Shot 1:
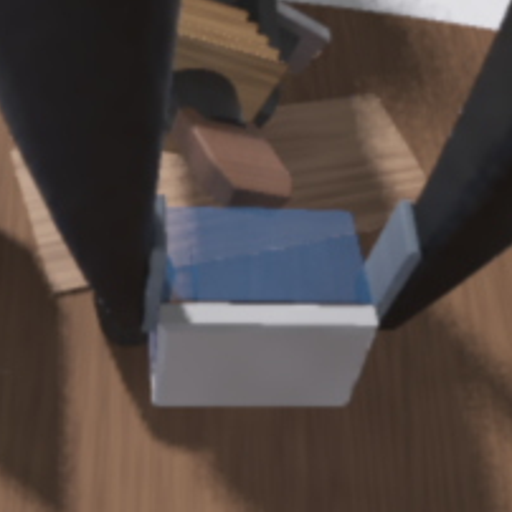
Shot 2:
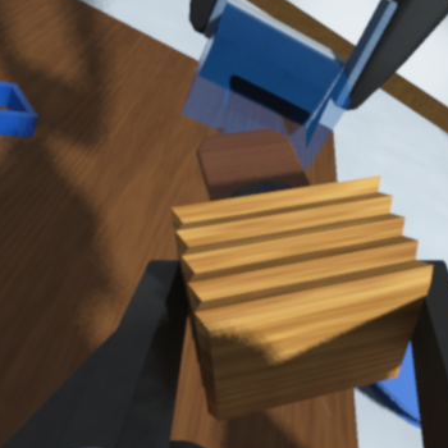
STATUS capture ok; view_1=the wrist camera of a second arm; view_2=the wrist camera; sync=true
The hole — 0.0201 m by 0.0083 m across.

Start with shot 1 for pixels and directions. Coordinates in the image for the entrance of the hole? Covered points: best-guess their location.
[245, 252]
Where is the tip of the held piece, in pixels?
[257, 203]
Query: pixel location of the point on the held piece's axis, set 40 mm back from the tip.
[176, 76]
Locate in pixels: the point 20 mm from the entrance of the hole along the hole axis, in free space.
[233, 175]
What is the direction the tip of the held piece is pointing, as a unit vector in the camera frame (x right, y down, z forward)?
[0.32, 0.79, -0.52]
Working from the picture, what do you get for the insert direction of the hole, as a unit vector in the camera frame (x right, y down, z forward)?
[0.00, 0.81, -0.58]
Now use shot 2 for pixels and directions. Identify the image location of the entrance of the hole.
[265, 108]
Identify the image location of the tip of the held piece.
[238, 142]
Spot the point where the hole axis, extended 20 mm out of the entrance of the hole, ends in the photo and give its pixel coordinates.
[260, 155]
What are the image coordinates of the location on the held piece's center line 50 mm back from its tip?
[308, 333]
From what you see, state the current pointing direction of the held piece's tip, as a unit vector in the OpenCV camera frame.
[-0.29, -0.74, 0.61]
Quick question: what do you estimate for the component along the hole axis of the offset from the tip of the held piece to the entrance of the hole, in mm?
15 mm
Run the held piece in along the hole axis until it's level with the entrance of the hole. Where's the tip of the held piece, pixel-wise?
[244, 108]
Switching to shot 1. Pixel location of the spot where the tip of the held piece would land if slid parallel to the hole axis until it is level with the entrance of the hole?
[267, 261]
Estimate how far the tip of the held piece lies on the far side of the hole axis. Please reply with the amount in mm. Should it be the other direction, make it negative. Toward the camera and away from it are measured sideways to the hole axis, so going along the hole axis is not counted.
3
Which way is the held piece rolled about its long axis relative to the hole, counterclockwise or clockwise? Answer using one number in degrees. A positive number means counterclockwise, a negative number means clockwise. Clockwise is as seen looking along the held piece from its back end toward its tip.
25.8
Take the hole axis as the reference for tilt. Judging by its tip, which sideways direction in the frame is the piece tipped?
Right
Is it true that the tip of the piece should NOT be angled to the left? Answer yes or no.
no
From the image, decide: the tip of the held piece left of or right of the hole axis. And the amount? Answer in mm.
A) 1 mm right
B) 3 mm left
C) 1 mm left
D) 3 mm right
D
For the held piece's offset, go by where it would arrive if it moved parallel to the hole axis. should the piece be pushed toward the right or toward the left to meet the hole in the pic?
toward the left
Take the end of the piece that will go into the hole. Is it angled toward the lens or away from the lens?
Away from the lens
